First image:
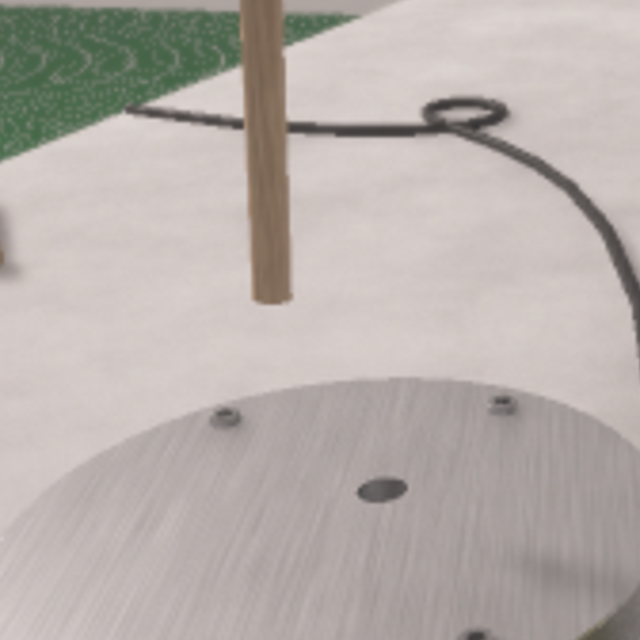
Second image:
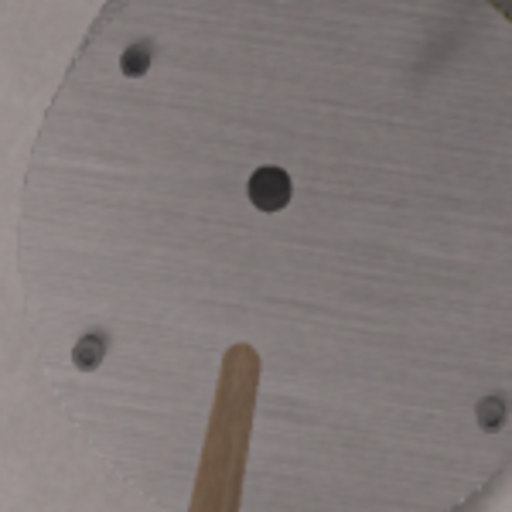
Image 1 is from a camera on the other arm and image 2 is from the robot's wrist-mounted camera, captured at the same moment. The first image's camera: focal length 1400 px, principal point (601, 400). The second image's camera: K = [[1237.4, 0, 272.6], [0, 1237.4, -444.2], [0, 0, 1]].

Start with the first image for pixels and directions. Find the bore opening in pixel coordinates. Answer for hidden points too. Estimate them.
(382, 490)
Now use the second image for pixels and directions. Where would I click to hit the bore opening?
(270, 188)
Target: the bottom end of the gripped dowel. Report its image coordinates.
(241, 365)
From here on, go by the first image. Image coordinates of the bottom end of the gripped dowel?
(272, 298)
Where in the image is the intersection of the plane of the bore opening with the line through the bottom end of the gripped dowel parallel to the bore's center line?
(301, 485)
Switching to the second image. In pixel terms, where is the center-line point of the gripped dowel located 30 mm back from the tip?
(220, 476)
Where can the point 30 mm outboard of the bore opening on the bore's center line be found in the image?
(273, 274)
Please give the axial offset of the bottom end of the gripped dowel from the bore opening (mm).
30 mm
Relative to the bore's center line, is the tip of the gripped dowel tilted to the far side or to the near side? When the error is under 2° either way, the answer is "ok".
far side
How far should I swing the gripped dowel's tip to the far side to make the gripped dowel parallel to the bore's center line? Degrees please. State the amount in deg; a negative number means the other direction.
-6
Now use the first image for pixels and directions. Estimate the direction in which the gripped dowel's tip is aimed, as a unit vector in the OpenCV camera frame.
[-0.05, 0.93, 0.35]
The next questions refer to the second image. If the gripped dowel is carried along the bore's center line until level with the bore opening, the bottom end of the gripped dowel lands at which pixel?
(242, 265)
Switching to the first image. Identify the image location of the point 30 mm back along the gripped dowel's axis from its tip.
(264, 81)
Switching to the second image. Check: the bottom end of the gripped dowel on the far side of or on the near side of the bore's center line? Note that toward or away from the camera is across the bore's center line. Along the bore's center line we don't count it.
far side
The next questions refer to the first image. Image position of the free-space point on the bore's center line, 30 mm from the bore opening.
(358, 301)
